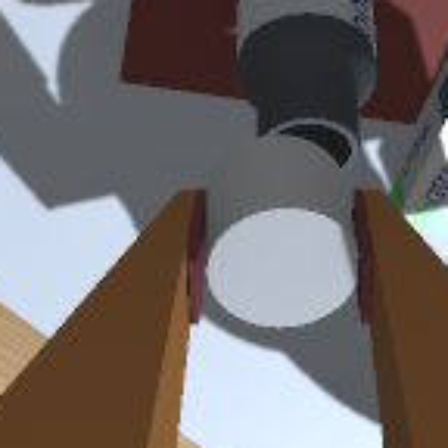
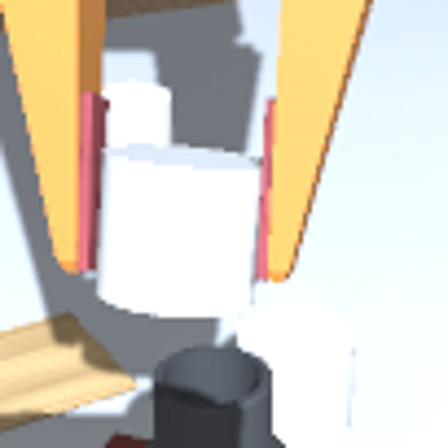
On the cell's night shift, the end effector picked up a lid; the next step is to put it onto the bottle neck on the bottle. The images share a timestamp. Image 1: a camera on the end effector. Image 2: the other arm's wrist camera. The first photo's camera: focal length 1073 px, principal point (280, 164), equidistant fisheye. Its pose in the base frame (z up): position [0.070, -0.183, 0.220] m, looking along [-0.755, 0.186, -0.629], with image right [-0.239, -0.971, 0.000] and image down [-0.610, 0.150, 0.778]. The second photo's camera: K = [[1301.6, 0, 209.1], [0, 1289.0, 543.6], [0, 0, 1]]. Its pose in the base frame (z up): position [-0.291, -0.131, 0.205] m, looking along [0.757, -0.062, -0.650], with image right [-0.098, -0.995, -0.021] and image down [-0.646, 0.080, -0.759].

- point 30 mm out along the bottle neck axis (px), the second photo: (208, 221)
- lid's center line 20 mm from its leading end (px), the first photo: (282, 256)
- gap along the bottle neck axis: 13 mm
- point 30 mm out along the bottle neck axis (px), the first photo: (311, 273)
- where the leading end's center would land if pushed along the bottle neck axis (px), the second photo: (177, 363)
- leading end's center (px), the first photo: (275, 193)
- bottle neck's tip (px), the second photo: (212, 375)
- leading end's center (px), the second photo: (174, 298)
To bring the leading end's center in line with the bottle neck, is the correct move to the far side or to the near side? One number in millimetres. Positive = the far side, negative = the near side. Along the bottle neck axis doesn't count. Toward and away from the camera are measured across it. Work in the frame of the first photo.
3
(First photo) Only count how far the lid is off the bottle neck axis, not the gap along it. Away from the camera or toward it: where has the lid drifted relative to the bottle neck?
Toward it
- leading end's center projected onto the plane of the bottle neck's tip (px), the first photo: (275, 141)
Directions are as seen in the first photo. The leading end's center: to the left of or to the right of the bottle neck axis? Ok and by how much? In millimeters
left, 7 mm
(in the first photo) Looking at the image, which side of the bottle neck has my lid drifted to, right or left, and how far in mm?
Left, 7 mm
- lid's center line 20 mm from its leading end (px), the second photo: (183, 181)
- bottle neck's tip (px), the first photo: (308, 151)
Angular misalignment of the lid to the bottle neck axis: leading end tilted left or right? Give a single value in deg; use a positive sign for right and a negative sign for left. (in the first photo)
-4.0
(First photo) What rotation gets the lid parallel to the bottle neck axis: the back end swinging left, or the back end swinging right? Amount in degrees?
left, 4.0°
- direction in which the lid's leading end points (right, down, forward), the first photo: [-0.07, -0.55, 0.83]
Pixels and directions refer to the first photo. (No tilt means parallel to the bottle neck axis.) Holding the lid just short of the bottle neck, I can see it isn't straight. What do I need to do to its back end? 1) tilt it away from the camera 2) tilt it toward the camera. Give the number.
1
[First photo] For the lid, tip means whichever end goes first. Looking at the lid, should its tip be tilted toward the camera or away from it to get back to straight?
toward
